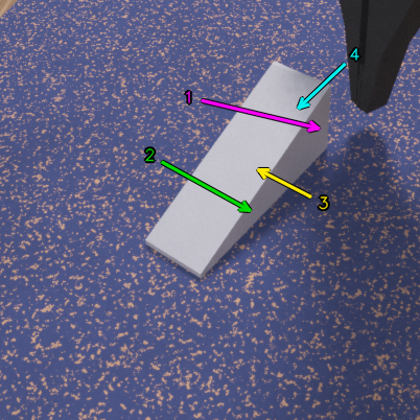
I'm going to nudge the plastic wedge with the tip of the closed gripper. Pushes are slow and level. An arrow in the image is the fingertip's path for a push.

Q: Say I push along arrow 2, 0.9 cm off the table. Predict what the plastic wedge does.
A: It slides, and turns counterclockwise by about 40° (seen from above).
